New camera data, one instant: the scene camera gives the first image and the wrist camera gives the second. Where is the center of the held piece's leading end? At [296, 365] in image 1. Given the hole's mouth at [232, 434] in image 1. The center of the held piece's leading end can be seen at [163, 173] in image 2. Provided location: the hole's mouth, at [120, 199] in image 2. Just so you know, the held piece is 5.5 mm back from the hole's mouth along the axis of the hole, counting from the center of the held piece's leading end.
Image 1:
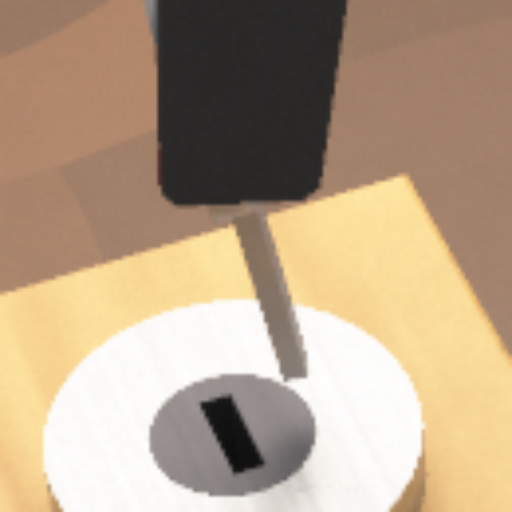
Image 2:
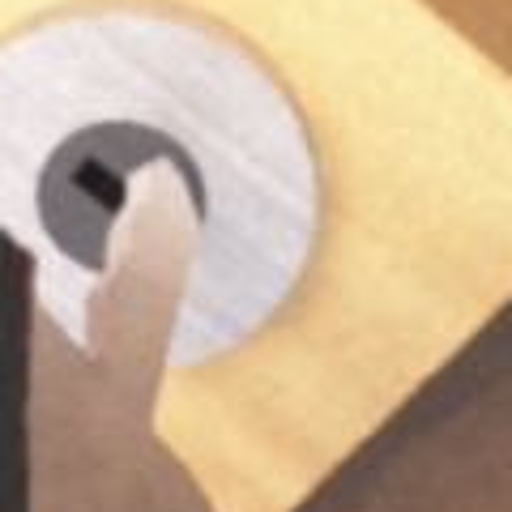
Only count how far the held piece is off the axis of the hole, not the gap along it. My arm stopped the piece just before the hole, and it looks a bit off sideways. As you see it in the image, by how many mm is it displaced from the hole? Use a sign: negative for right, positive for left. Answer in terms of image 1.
-6 mm
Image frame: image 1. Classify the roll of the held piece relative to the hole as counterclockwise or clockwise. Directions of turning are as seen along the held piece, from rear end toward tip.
clockwise
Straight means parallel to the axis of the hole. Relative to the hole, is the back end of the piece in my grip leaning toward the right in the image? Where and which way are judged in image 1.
No
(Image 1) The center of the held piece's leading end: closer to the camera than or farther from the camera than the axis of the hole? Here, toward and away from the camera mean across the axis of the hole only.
farther
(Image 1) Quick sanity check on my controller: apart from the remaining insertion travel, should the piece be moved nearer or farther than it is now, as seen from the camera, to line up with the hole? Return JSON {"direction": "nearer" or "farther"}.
{"direction": "nearer"}
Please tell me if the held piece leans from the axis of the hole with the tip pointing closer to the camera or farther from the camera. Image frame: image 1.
farther
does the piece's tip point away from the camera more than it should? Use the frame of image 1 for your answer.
yes
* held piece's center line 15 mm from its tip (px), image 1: [260, 248]
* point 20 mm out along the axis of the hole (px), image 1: [214, 262]
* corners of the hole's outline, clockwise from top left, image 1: [199, 403], [230, 394], [266, 465], [234, 475]
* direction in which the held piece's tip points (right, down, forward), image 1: [0.21, 0.70, 0.68]
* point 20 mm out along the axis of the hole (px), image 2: [99, 308]
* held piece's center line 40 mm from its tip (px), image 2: [79, 488]
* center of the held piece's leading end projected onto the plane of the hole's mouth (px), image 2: [167, 146]
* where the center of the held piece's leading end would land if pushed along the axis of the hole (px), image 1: [300, 412]
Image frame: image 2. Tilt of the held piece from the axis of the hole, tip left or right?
right
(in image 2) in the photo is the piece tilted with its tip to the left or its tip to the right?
right
